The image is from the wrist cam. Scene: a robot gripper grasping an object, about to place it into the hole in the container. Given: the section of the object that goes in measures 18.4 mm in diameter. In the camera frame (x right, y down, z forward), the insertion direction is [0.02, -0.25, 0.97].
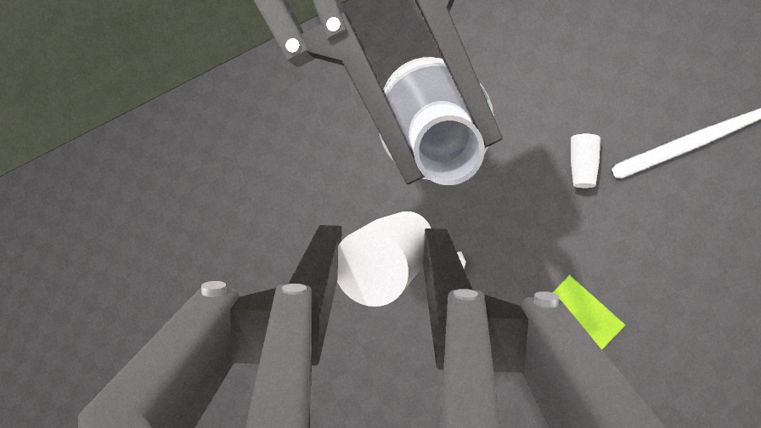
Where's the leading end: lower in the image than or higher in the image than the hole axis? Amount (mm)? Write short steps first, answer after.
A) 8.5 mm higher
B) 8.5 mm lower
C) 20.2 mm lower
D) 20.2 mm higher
Leading end at (408, 235), hole at (449, 150)
Gap along the axis ≈ 27.4 mm
Pushed straight in, it lands at (406, 212)
Its miss has a component of 61.7 px down in the image
Scale that way ≈ 3.06 px/mm
Offset = 61.7 / 3.06 = 20.2 mm
Final answer: C
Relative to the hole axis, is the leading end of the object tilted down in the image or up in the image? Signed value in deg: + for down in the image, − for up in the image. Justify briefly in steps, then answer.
Leading end at (408, 235)
30 mm back along its center line: (374, 265)
If it were straight, that would be at (411, 269)
The difference has a component of 2.6 px up in the image
At about 3.84 px/mm, that's 2.6 / 3.84 = 0.7 mm
Its tail end leans asin(0.7 / 30) = 1° that way, so its leading end points down in the image
Final answer: 1
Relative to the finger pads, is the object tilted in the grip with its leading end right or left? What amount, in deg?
Right, 18 degrees
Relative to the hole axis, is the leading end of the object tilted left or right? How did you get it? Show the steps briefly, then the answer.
Leading end at (408, 235)
30 mm back along its center line: (374, 265)
If it were straight, that would be at (411, 269)
The difference has a component of 37.1 px left
At about 4.05 px/mm, that's 37.1 / 4.05 = 9.2 mm
Its tail end leans asin(9.2 / 30) = 18° that way, so its leading end points right
Final answer: Right
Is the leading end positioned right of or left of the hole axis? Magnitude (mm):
Left, 13.2 mm
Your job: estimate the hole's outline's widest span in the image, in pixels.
61 px
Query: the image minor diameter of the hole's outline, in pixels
59 px
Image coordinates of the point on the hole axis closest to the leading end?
(456, 166)
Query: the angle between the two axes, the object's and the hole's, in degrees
18 degrees
